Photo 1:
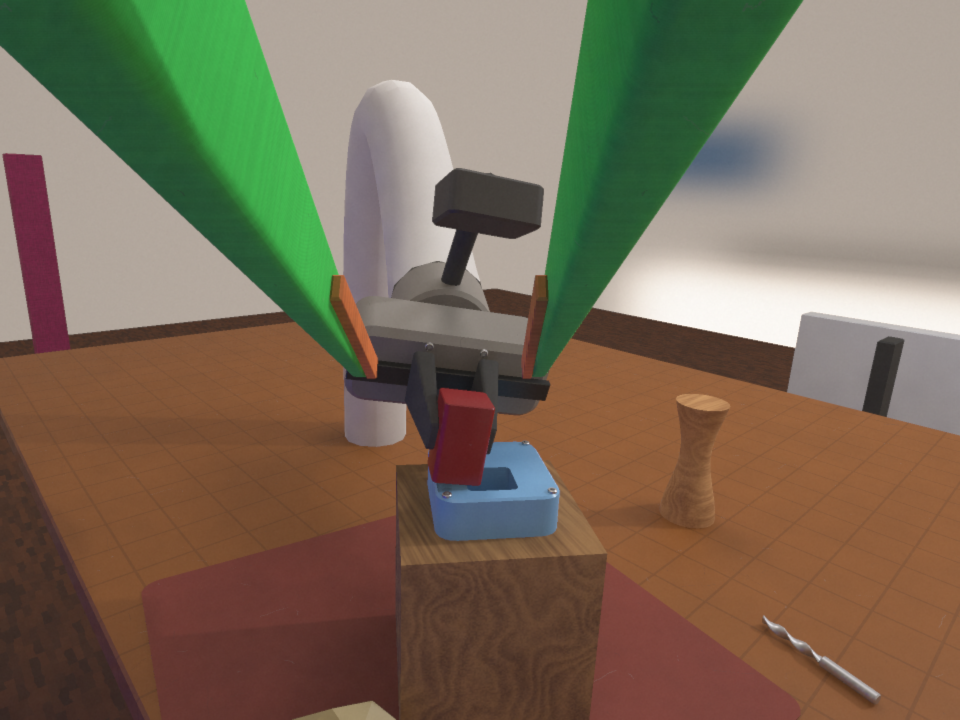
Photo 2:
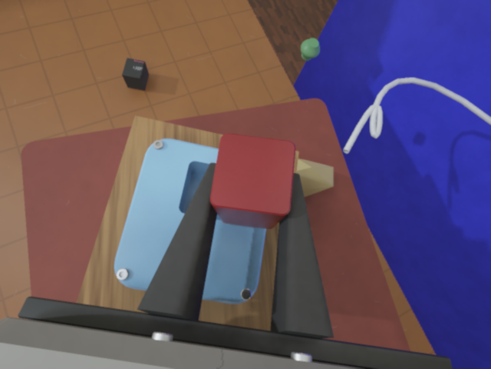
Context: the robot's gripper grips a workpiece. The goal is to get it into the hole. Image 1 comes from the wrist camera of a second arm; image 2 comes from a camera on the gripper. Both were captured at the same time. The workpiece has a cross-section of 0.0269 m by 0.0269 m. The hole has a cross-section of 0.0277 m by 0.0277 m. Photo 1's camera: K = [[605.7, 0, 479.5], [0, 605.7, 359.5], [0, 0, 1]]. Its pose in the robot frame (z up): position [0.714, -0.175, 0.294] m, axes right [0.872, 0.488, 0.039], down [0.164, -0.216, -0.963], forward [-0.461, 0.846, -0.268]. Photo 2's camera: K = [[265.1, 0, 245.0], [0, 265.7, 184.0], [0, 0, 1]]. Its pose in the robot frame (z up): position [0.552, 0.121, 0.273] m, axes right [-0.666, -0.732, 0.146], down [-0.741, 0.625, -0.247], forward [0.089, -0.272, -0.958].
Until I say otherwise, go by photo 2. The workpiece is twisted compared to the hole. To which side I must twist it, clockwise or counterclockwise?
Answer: Clockwise
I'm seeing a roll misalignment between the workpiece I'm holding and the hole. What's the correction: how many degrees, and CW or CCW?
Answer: 1.9° CW
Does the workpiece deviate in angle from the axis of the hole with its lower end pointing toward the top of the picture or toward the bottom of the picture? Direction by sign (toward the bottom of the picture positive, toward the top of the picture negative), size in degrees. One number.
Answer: +1.0
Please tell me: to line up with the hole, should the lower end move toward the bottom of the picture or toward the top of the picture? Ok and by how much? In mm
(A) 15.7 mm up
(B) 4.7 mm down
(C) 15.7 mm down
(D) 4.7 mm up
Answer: D
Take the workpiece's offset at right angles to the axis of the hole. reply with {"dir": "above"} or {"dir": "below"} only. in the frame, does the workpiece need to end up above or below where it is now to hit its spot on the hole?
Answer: {"dir": "above"}
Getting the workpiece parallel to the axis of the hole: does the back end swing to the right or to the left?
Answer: Right
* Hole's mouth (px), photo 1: [489, 478]
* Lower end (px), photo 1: [453, 473]
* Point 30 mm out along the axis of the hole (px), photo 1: [492, 428]
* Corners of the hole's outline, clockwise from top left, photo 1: [461, 468], [509, 466], [519, 489], [468, 491]
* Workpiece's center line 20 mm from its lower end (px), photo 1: [459, 440]
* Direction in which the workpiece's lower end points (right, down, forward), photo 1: [-0.17, 0.96, 0.24]
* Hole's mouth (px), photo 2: [211, 190]
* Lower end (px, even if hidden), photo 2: [250, 199]
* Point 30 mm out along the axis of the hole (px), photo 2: [212, 173]
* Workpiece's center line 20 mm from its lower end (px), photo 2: [251, 189]
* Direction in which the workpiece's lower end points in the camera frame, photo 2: [-0.01, 0.27, 0.96]
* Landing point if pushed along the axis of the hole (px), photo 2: [249, 200]
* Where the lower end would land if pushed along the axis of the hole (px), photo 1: [453, 478]
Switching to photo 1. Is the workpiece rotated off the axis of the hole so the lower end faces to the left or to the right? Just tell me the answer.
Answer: Left
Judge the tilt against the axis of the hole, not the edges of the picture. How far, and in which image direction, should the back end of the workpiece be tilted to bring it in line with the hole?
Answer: 7.8° to the left
